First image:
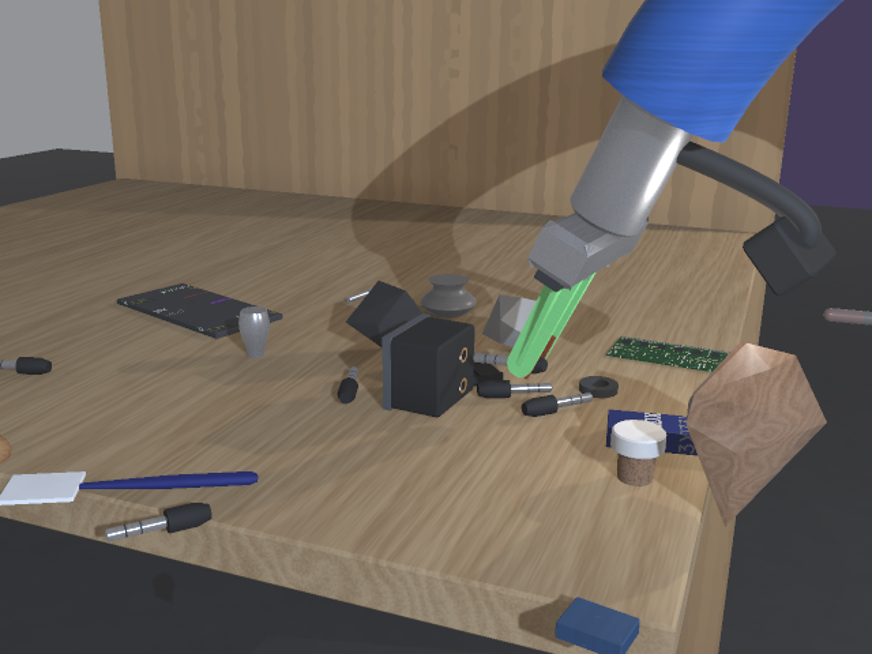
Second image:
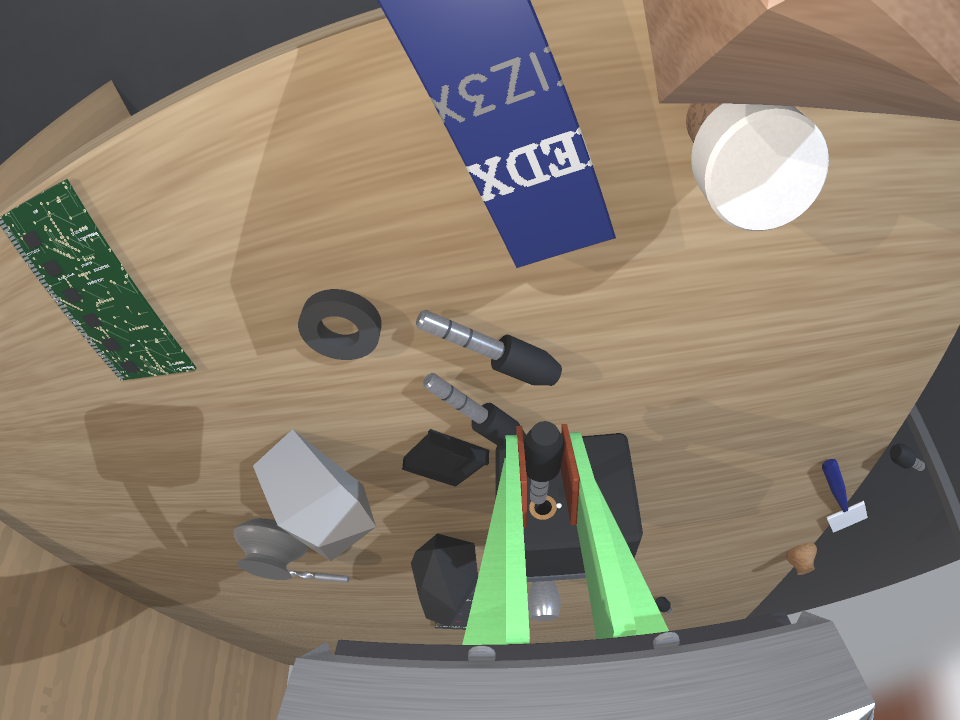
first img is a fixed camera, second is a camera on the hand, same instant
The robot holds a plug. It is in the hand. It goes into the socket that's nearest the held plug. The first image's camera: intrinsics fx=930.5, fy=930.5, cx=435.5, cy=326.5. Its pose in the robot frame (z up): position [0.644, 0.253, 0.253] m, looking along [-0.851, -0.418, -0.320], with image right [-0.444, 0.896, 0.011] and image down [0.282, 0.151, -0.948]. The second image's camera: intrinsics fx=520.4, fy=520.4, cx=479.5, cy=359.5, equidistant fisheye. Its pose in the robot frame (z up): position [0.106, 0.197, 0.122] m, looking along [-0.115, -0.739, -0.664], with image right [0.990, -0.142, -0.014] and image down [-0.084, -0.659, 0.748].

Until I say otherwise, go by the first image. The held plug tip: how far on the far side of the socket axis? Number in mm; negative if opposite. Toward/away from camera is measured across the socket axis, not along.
2

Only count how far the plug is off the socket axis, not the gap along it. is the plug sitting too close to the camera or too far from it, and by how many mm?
too far from the camera, 2 mm

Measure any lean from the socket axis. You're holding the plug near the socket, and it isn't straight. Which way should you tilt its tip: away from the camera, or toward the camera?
toward

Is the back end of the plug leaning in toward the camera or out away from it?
toward

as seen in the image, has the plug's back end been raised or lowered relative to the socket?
it's been raised.

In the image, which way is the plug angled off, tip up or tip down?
Tip down

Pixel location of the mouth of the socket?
(464, 355)

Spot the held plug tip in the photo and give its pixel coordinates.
(474, 357)

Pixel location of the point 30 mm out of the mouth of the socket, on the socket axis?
(504, 362)

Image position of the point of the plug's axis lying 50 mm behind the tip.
(542, 365)

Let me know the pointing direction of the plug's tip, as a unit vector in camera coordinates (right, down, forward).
[-0.85, -0.09, 0.52]

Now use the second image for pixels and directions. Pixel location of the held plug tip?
(538, 497)

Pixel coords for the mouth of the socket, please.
(543, 507)

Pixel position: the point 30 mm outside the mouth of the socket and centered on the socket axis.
(539, 470)

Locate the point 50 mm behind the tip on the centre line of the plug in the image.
(544, 436)

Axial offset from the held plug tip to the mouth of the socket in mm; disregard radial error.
7 mm

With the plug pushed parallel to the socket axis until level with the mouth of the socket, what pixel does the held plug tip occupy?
(539, 505)

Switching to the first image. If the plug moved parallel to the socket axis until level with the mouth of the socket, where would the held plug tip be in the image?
(464, 355)

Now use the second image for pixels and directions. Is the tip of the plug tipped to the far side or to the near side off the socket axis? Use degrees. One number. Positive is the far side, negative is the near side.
5

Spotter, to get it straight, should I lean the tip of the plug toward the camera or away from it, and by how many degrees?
Toward the camera, 5°

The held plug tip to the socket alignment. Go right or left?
right
